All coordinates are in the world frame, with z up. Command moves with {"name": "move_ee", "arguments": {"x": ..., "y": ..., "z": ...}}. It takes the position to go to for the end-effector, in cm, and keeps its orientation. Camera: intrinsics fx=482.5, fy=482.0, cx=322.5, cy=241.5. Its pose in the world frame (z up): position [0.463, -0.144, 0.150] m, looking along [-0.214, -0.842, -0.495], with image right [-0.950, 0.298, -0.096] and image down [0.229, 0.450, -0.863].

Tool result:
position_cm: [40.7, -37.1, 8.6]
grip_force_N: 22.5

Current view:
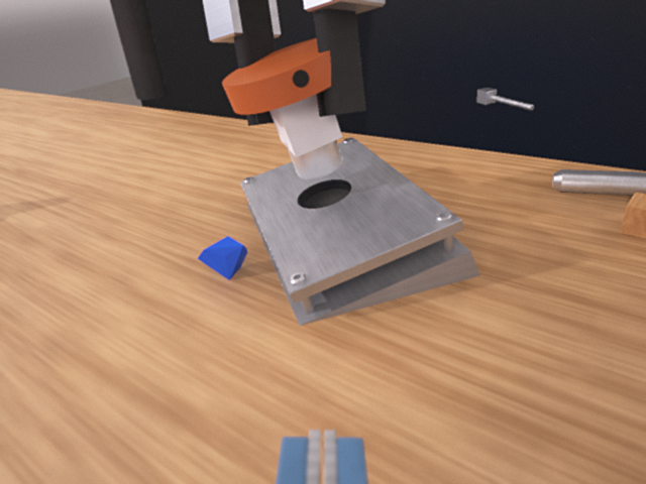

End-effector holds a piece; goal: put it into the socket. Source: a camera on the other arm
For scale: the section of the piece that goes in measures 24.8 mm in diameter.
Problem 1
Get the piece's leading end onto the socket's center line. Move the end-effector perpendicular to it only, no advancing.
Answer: {"name": "move_ee", "arguments": {"x": 40.9, "y": -37.1, "z": 8.6}}
